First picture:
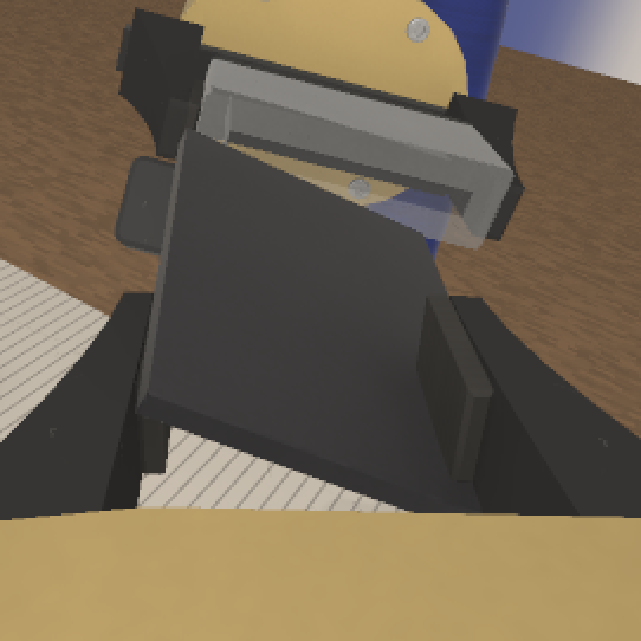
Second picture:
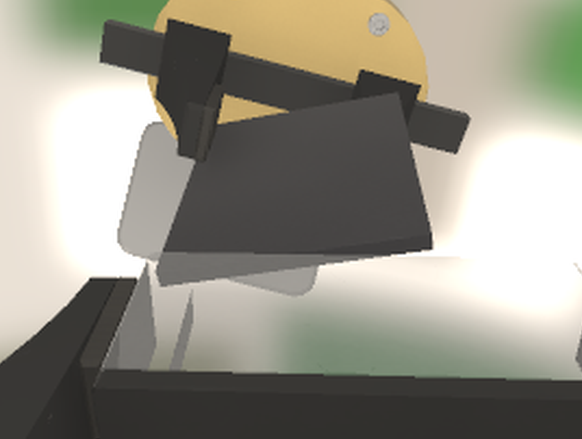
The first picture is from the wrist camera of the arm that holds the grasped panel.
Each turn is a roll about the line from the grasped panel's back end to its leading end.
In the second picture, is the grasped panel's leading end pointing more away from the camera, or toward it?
toward

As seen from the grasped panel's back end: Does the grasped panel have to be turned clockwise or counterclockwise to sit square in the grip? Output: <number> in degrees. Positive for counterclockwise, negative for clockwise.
25

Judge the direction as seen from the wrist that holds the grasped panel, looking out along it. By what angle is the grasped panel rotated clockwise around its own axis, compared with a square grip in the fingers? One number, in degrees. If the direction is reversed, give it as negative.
25
